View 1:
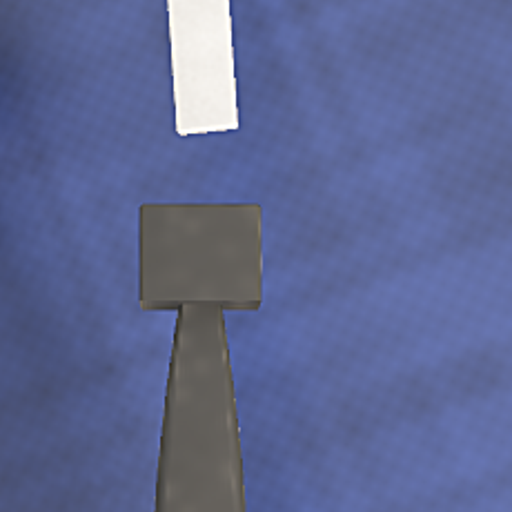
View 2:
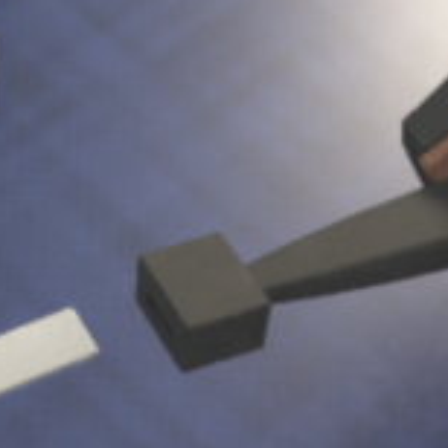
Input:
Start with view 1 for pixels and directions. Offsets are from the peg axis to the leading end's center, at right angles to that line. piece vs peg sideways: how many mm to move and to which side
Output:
1.2 mm, right
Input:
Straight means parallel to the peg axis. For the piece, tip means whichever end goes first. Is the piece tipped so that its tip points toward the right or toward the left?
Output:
Its tip points toward the right.
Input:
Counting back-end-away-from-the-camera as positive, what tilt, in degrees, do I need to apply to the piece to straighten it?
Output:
-2.5 degrees
